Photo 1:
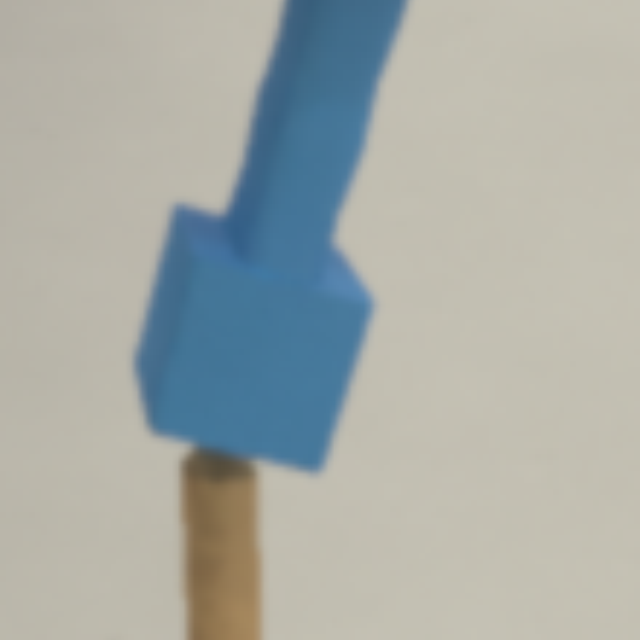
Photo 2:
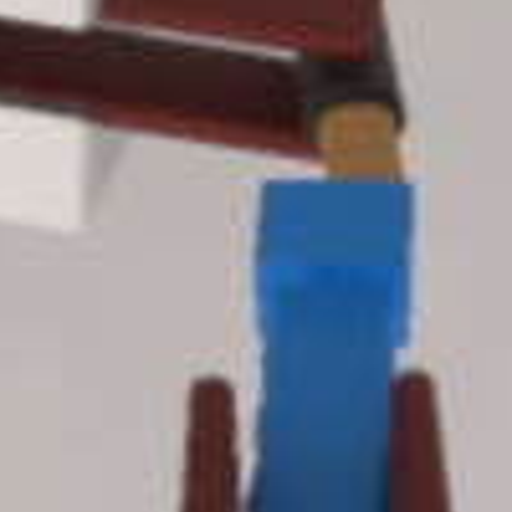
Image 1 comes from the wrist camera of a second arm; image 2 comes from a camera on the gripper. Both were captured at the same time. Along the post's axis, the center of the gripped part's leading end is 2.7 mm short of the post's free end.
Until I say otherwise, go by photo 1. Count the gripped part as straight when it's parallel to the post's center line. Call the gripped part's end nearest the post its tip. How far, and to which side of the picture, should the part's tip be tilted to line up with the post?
17° to the right
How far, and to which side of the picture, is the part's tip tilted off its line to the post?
17° to the left
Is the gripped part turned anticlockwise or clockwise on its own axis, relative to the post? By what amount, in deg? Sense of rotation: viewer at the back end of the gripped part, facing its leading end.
0°
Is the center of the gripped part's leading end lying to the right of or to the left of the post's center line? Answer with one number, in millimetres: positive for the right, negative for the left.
0.4
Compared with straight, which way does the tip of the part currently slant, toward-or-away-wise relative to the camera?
Away from the camera
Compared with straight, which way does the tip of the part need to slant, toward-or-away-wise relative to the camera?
Toward the camera
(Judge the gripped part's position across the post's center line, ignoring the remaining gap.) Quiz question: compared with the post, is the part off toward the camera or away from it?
Toward it
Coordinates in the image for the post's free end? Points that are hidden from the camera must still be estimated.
(218, 451)
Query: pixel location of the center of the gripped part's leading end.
(223, 419)
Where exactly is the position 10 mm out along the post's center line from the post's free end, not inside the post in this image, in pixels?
(213, 294)
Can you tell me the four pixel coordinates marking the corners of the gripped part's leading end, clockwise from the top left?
(130, 365), (291, 405), (324, 478), (147, 435)
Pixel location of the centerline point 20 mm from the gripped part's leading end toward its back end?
(315, 97)
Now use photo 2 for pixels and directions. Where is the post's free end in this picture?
(369, 205)
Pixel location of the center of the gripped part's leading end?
(338, 221)
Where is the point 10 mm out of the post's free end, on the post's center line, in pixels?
(378, 256)
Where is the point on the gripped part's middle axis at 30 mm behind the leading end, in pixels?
(321, 472)
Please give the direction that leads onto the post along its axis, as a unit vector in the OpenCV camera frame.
[-0.05, -0.61, 0.79]
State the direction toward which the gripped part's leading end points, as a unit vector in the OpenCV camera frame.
[0.06, -0.82, 0.57]
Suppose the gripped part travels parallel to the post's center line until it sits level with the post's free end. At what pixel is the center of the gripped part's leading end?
(336, 207)
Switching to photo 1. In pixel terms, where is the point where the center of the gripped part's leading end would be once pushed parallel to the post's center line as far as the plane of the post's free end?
(224, 461)
